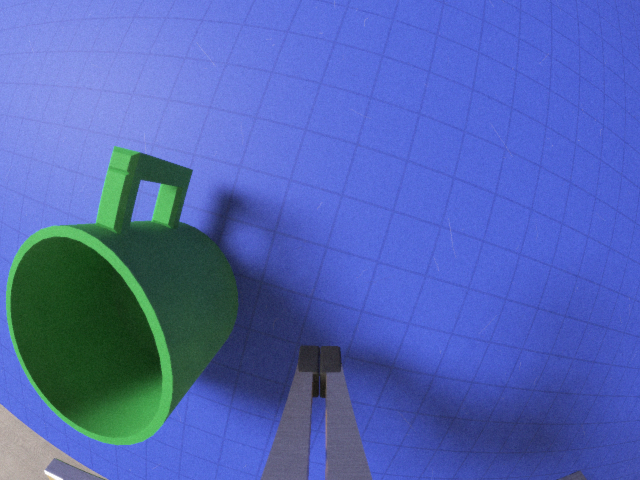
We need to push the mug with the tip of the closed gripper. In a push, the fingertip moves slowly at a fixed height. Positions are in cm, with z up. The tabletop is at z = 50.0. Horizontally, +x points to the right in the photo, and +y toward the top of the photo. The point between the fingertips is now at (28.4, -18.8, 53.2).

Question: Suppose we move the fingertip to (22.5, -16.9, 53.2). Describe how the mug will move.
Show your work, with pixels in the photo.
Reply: The push goes from (319, 357) to (184, 310).
In the photo, it goes mostly left.
The center of mass is at (139, 299).
The push's line passes through the center of mass.
Pushing left, through the center of mass, slides it with almost no turn.
Answer: It slides along with almost no turn.

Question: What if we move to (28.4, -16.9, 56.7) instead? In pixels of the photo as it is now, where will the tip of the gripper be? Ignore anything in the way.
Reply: (319, 349)

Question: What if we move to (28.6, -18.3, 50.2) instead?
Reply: (323, 324)
